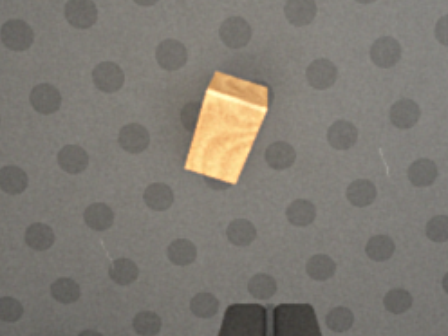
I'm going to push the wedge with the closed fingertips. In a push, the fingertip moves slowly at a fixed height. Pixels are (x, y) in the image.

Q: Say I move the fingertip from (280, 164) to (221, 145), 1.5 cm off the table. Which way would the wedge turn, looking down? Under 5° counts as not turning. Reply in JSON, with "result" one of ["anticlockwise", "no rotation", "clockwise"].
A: {"result": "clockwise"}
